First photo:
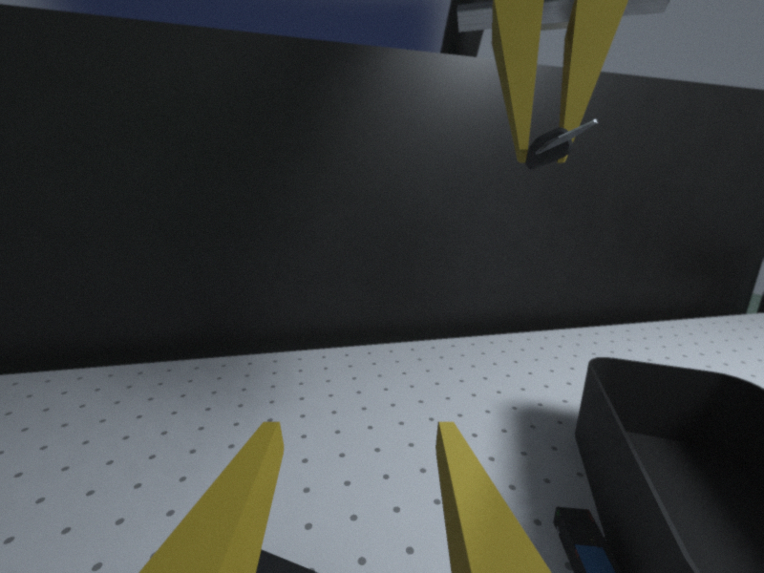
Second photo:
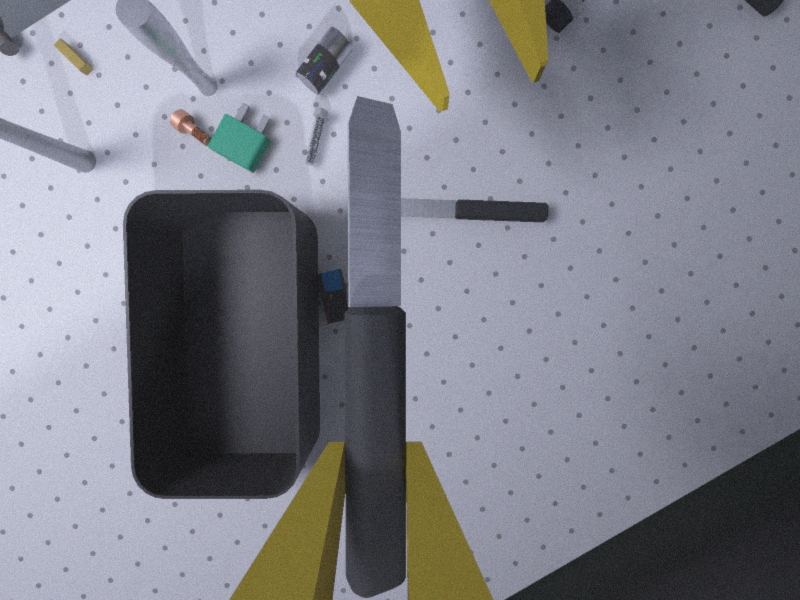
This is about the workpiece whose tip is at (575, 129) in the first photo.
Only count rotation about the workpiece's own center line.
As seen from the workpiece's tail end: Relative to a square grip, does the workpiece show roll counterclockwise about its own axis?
No
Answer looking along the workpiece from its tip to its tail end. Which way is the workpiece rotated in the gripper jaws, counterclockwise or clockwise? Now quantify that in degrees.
Counterclockwise, 26°
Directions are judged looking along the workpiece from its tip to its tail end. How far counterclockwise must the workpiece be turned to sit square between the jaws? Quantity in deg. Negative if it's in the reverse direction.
-26
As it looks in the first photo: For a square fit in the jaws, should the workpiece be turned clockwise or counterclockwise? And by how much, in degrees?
Clockwise, 26°
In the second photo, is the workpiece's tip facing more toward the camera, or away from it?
Away
